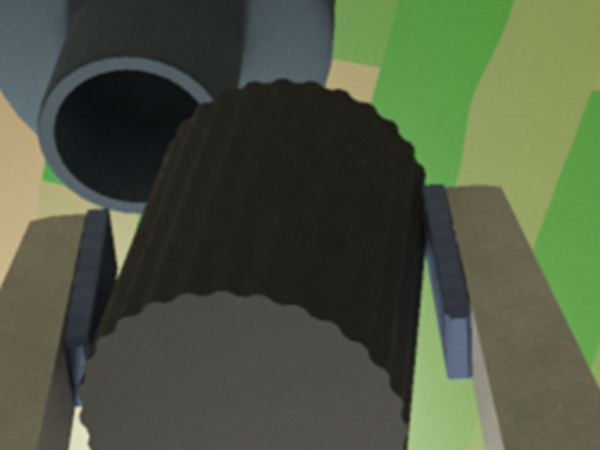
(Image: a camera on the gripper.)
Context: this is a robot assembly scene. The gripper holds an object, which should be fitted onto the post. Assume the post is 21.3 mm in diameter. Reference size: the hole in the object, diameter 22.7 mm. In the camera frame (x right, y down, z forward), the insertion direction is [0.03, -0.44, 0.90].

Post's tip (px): [133, 137]
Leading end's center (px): [294, 194]
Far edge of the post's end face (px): [123, 212]
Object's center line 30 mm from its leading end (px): [244, 409]
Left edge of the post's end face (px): [40, 123]
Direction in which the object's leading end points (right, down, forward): [0.13, -0.43, 0.89]

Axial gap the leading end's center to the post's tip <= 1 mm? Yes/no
No
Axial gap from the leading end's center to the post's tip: 10.8 mm
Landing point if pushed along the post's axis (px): [298, 134]
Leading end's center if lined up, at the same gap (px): [118, 197]

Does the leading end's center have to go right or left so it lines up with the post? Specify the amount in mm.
Left, 17.7 mm

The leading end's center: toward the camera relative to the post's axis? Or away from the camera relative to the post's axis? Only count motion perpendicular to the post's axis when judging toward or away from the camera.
Toward

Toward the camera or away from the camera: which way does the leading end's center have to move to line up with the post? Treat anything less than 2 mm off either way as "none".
Away
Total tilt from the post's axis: 6 degrees
